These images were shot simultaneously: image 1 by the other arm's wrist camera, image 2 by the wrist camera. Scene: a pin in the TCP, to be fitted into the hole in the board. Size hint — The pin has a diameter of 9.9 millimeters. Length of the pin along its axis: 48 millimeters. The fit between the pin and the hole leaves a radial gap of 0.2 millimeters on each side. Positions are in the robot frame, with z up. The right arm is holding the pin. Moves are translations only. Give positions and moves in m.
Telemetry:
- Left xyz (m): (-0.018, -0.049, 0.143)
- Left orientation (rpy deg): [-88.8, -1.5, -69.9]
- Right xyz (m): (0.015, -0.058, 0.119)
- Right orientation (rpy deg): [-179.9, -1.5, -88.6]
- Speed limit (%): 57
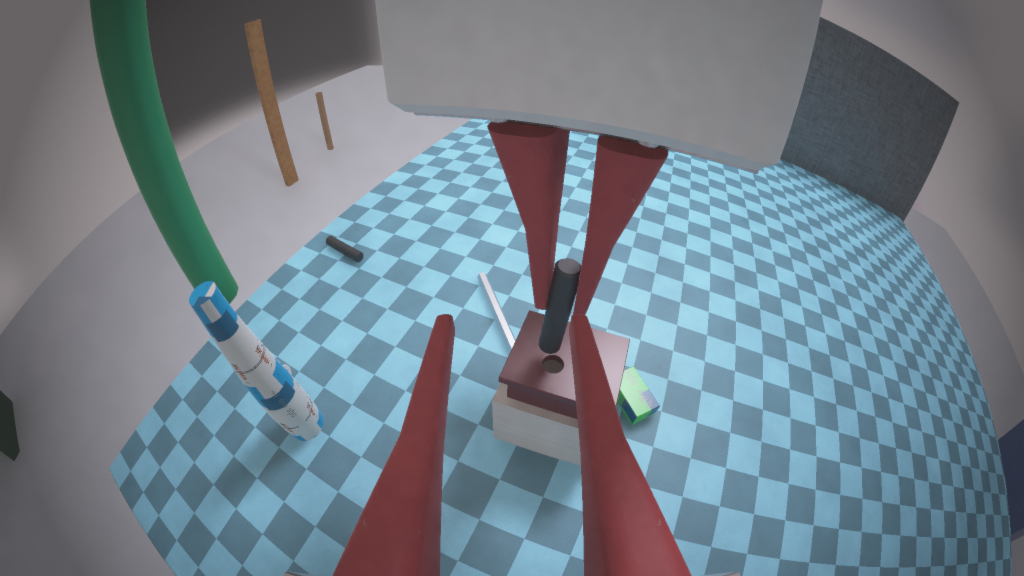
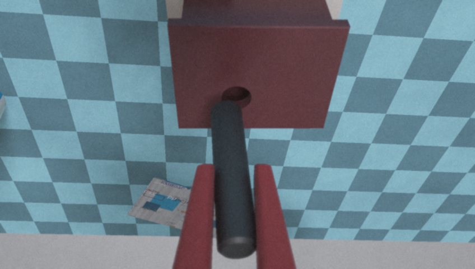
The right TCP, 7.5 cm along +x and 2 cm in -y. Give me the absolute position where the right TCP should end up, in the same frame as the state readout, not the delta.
(0.090, -0.078, 0.119)
